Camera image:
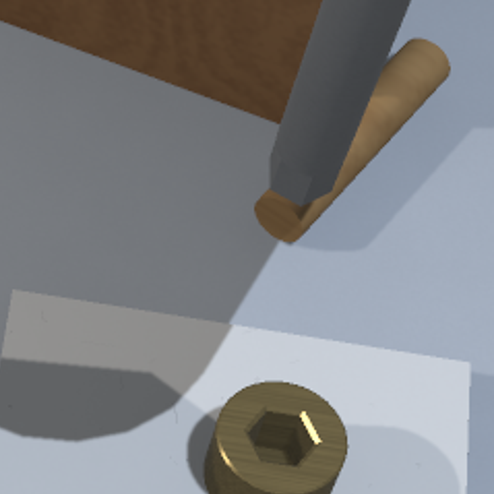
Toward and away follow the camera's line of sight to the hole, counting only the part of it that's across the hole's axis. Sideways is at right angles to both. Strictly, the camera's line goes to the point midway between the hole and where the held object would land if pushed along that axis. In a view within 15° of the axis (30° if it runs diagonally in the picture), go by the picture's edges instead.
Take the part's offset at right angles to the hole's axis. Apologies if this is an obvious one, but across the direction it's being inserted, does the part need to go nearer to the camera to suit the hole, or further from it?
nearer
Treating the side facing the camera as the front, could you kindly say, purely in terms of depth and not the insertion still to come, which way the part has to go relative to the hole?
Toward the front
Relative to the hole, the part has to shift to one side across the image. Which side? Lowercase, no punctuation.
right
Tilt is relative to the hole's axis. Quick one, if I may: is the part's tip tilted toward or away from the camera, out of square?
Away
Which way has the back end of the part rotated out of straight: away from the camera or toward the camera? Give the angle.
Toward the camera, 11°
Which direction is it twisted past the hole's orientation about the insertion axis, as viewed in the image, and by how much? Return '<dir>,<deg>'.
clockwise,23
